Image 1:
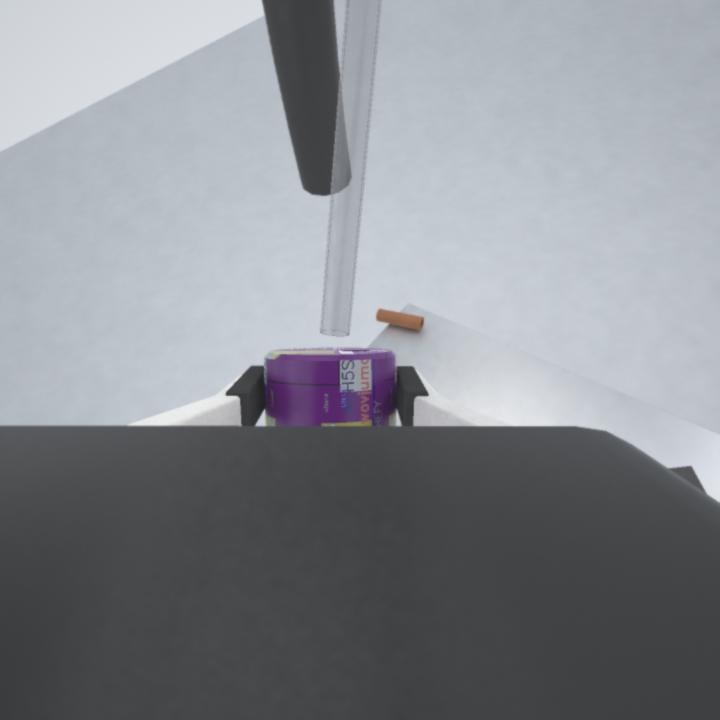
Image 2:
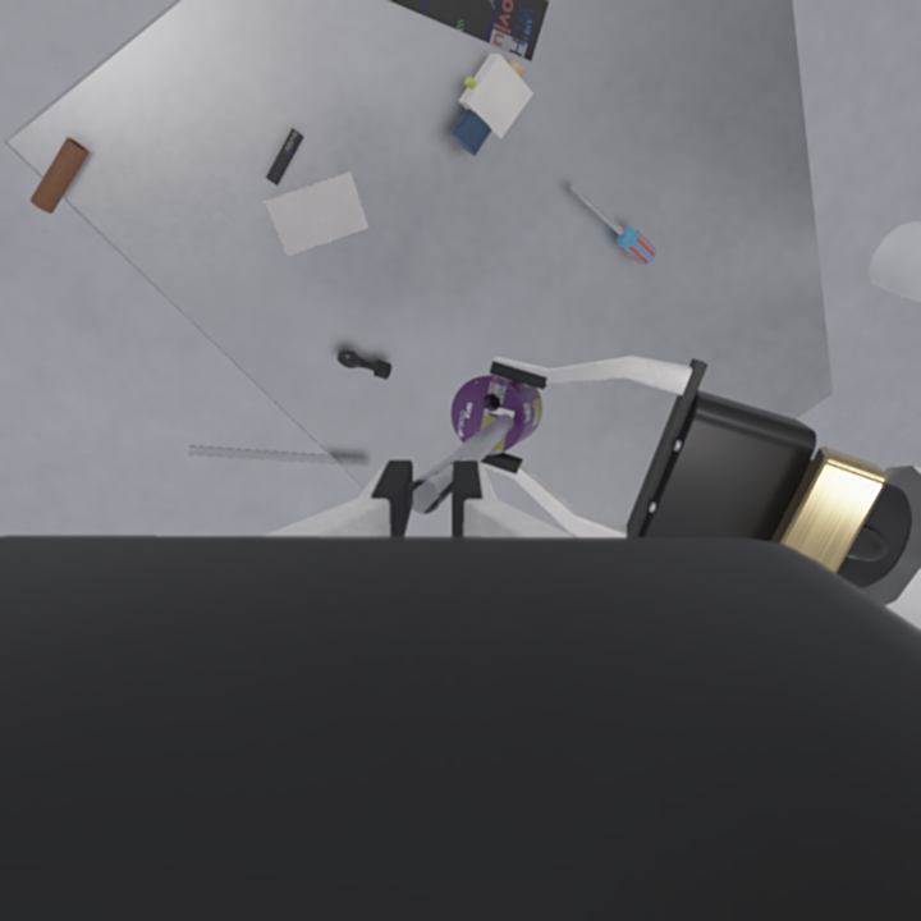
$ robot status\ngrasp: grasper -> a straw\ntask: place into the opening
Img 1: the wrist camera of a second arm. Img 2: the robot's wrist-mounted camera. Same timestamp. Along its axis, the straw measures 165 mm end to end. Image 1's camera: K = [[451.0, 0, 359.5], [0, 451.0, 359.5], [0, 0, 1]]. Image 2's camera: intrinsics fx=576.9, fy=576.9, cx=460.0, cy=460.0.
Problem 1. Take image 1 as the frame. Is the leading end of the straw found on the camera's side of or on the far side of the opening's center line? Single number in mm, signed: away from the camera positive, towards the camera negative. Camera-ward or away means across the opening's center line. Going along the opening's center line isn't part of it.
-11.8
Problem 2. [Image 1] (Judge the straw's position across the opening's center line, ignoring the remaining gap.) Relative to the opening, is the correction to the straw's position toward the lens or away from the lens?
Away from the lens
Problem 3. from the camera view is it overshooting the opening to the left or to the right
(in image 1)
to the left
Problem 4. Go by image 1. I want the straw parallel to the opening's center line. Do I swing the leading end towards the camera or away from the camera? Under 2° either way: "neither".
towards
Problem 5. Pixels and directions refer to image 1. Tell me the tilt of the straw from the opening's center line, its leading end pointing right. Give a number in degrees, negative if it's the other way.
-6
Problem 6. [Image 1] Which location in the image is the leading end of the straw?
(334, 333)
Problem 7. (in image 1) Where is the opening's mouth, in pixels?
(355, 350)
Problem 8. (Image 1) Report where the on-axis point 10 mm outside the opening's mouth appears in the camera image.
(355, 319)
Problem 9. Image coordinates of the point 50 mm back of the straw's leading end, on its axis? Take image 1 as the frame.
(350, 151)
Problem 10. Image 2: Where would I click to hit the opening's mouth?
(491, 402)
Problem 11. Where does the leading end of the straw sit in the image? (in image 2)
(505, 422)
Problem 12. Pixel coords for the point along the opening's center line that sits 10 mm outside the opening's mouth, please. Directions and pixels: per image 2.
(485, 404)
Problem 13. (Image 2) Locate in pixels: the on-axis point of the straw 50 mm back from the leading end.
(491, 435)
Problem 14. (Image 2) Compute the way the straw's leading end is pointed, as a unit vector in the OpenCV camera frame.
[0.20, -0.17, 0.97]
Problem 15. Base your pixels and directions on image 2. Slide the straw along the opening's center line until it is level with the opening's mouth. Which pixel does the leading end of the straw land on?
(508, 420)
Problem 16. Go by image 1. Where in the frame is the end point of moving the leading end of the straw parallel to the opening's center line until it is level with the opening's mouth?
(335, 353)
